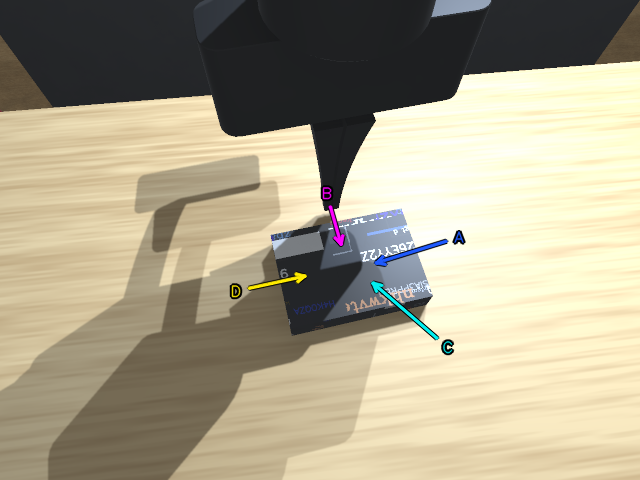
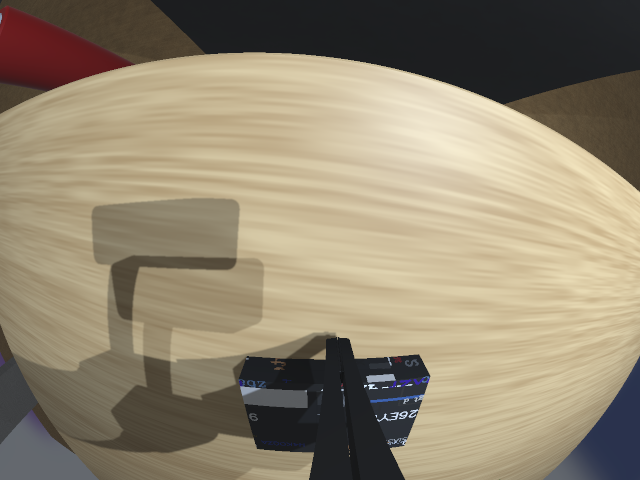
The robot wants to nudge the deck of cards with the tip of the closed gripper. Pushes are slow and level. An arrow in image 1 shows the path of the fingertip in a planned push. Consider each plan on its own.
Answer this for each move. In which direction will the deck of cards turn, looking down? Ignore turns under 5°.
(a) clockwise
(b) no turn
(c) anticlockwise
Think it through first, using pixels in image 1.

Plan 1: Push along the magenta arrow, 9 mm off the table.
Center of mass: [348, 269]
Path: [330, 206] to [341, 244]
The line of the push goes through the center of mass.
That leaves almost no lever to turn it.
Answer: b

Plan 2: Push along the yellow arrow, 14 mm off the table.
Center of mass: [348, 269]
Path: [249, 288] to [304, 276]
Looking along the push, its line passes 1 mm left of the center of mass.
That leaves almost no lever to turn it.
Answer: b
